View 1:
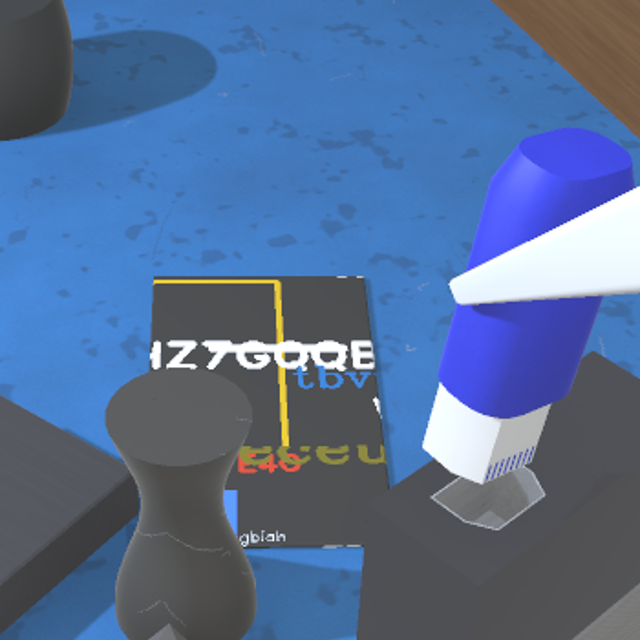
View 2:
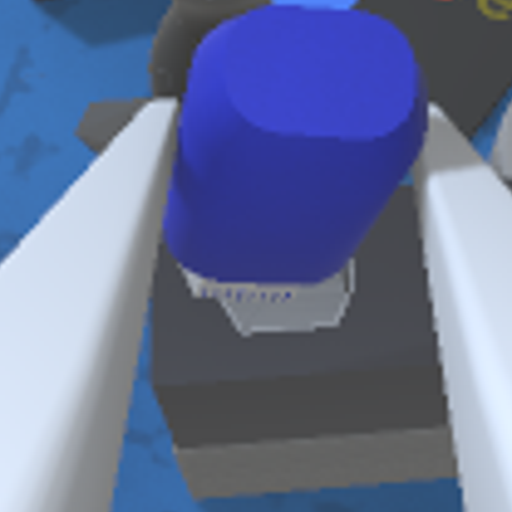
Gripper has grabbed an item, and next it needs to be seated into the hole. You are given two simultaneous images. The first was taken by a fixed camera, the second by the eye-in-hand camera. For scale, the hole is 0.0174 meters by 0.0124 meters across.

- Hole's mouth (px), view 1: (493, 492)
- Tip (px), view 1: (481, 453)
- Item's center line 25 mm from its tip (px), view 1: (520, 330)
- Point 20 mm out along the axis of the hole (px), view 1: (507, 406)
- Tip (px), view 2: (244, 254)
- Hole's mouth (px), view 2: (285, 282)
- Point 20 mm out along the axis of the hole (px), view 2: (284, 231)
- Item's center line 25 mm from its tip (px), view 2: (272, 187)
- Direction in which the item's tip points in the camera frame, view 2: [-0.17, 0.42, 0.89]
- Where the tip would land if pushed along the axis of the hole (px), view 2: (247, 283)
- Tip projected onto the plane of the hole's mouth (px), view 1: (473, 506)

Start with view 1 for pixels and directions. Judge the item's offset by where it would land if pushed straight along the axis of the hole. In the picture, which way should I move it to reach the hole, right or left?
right

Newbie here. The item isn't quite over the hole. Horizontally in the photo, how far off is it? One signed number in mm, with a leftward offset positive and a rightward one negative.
+3.0 mm

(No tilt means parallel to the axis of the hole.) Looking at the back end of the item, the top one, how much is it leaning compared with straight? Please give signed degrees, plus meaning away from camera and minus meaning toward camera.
+6°

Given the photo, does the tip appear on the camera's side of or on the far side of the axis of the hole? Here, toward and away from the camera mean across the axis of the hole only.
Camera's side

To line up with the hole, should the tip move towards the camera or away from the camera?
Away

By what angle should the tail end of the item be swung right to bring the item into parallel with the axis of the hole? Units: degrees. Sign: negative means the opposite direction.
-7

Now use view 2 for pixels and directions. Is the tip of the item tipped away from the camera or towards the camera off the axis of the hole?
Away

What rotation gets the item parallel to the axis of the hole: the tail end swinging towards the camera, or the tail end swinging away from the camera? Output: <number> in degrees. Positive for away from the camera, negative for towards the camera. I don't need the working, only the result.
2
